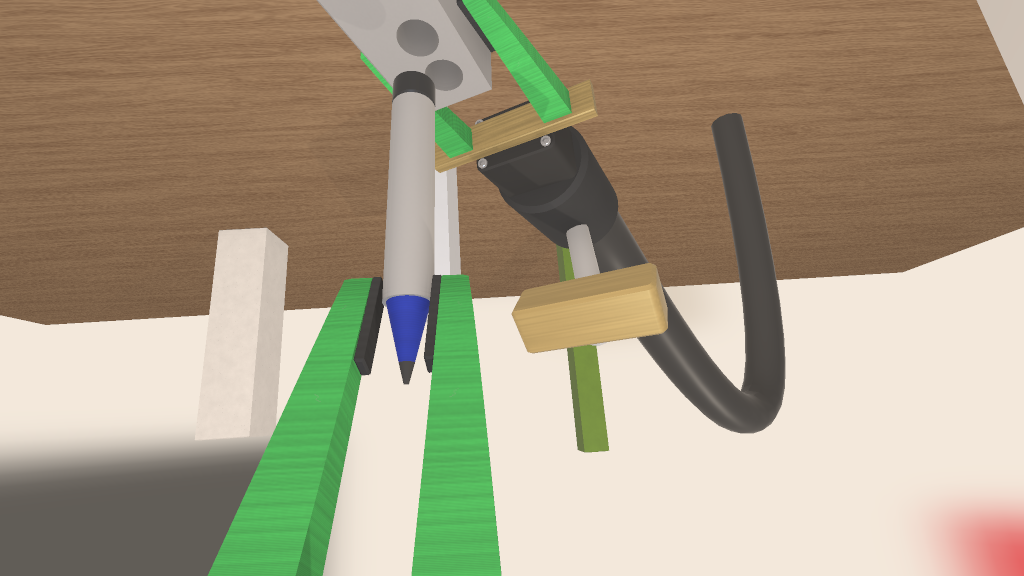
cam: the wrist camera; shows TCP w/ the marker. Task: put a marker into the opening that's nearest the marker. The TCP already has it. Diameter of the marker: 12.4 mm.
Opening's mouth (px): (417, 38)
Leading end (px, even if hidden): (414, 85)
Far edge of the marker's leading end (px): (413, 98)
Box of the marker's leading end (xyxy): [396, 71, 431, 98]
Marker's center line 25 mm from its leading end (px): (412, 153)
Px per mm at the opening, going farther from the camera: 2.7
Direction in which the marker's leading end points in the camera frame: [-0.06, -0.93, 0.37]
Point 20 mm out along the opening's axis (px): (415, 85)
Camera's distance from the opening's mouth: 16.9 cm
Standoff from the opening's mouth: 0.021 m
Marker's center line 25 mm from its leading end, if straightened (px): (410, 152)
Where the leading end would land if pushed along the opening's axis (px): (417, 34)

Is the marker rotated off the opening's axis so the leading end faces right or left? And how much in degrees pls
1 deg left

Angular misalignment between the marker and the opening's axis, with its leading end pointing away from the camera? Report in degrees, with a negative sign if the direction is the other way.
0

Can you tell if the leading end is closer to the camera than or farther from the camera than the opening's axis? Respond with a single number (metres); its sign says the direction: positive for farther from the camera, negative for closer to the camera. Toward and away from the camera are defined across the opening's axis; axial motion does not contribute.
-0.001

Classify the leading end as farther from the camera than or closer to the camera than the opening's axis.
Closer
